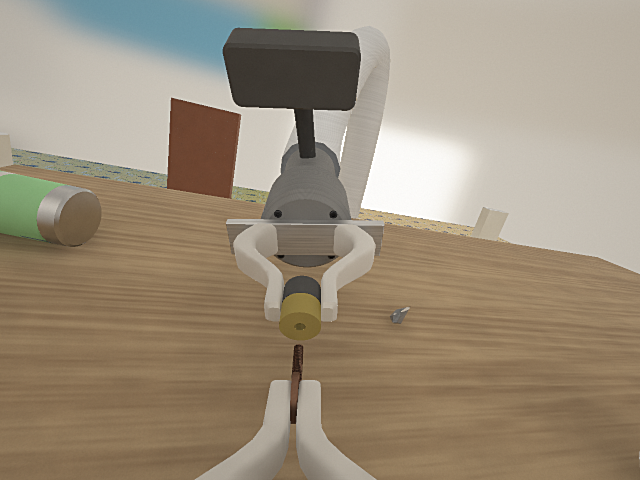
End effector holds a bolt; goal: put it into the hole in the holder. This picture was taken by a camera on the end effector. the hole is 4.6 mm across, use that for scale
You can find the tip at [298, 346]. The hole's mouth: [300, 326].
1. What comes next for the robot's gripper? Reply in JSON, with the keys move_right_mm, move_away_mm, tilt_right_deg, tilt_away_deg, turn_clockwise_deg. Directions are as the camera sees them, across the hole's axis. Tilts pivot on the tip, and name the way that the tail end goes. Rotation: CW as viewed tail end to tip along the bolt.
{"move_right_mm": 0.0, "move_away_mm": 0.0, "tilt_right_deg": 0, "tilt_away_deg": 0, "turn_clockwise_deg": 0}

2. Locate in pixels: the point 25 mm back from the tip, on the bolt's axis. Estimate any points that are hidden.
[294, 410]

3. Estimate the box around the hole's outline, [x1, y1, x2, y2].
[294, 323, 305, 330]

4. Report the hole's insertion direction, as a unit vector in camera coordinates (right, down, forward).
[0.00, -0.55, 0.83]

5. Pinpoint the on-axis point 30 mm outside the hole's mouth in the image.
[295, 395]

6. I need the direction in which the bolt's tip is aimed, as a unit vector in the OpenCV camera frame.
[0.00, -0.55, 0.83]

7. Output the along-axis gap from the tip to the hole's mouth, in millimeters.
10 mm

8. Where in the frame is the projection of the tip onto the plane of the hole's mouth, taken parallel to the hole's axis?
[300, 326]

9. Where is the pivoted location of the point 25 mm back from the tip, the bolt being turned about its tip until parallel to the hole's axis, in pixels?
[294, 410]
